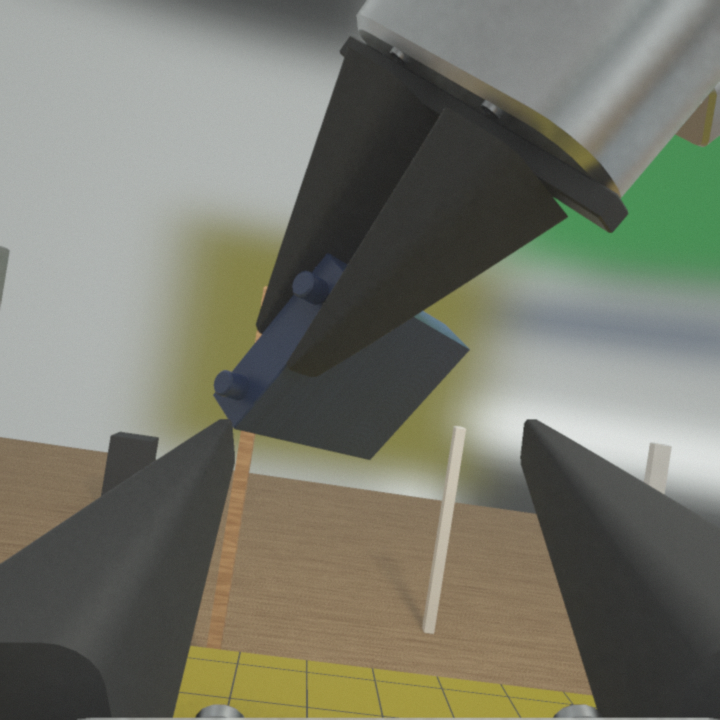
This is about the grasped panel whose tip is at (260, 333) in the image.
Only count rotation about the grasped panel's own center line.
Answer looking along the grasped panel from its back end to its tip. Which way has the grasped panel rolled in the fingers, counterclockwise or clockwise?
counterclockwise

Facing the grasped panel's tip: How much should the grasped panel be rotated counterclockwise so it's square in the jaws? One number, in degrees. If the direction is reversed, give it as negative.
2
